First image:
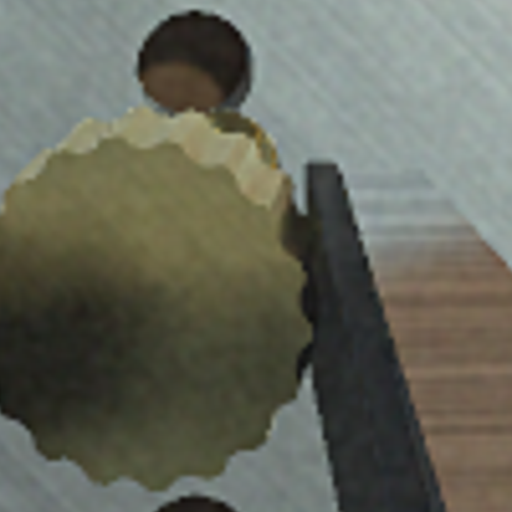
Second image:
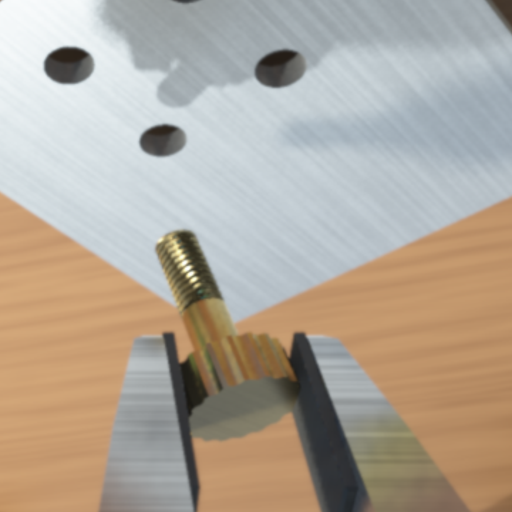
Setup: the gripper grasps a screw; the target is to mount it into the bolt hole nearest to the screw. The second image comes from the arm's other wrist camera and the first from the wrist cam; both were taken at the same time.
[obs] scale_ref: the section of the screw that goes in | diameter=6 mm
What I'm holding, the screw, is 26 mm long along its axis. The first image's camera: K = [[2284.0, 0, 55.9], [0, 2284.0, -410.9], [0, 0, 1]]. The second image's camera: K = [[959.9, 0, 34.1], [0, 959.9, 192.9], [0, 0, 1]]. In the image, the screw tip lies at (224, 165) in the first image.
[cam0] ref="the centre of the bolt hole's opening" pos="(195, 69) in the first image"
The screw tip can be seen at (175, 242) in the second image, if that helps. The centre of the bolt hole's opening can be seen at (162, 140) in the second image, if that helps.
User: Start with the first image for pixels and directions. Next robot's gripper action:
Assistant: Tilt the screw's rear end 13° right, pivoting on its tip. Move the screw 1.3 mm up in the image. Then guide it straight in.
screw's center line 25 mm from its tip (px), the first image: (137, 309)
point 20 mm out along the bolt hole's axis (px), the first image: (223, 140)
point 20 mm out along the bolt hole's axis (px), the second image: (174, 248)
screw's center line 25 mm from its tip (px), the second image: (242, 406)
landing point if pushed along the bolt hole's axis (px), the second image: (163, 134)
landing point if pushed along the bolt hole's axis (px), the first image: (196, 90)

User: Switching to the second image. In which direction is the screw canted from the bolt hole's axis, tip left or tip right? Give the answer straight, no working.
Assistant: left

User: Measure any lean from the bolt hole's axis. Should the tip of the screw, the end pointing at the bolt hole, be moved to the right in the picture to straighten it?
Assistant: Yes
